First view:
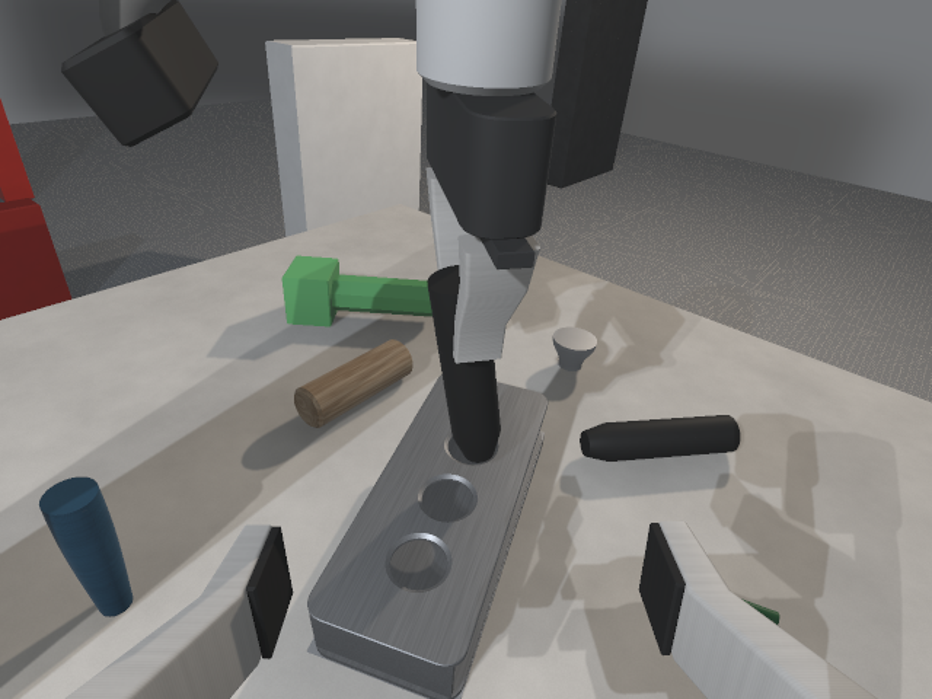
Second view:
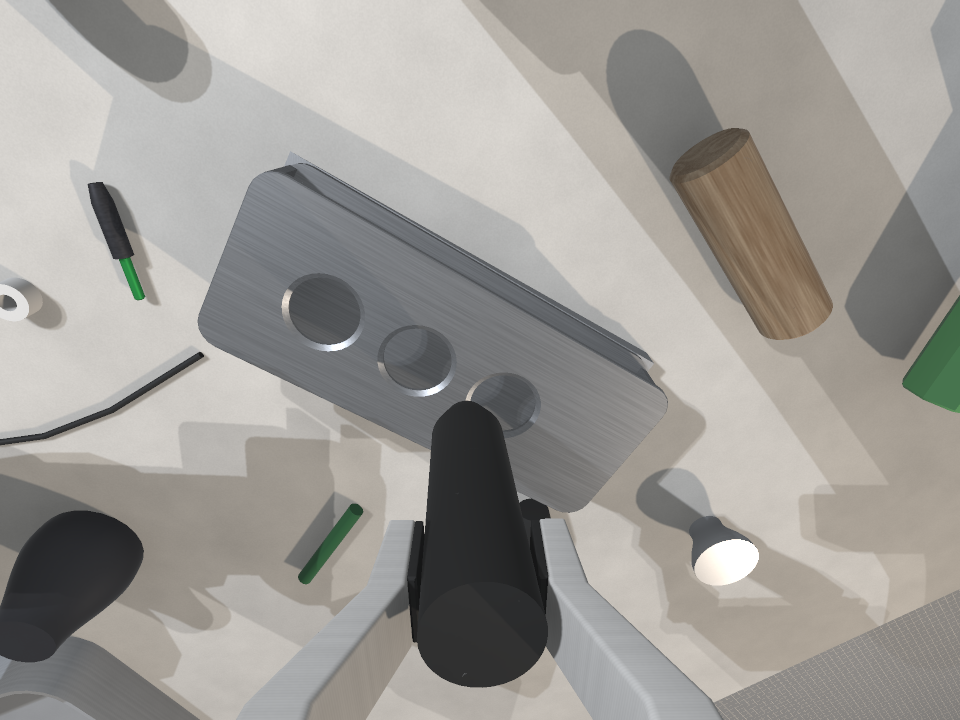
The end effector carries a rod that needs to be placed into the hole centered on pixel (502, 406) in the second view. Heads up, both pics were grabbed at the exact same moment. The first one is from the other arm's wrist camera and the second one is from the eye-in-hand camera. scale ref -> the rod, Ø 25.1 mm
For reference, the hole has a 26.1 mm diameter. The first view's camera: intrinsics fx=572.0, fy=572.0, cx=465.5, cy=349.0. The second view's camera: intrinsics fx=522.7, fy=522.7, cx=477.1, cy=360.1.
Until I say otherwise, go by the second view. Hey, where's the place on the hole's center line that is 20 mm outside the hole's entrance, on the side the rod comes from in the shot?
(505,434)
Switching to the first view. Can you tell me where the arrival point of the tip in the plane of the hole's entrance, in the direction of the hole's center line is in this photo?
(477,464)
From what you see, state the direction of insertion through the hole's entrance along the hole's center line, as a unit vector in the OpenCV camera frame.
[-0.05, 0.80, 0.60]
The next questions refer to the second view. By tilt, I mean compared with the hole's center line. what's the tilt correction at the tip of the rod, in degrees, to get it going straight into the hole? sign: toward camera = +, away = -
+8°
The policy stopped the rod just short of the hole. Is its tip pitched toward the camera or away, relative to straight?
Its tip is pitched away from the camera.
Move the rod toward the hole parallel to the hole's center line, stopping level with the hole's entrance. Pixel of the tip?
(466,407)
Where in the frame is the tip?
(466,420)
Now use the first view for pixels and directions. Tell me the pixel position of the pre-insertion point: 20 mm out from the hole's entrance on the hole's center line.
(473,418)
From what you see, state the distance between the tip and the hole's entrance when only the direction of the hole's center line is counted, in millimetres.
10.2 mm
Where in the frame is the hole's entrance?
(471,445)
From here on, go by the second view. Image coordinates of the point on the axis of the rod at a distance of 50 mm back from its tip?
(471,490)
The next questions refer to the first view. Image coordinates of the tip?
(478,451)
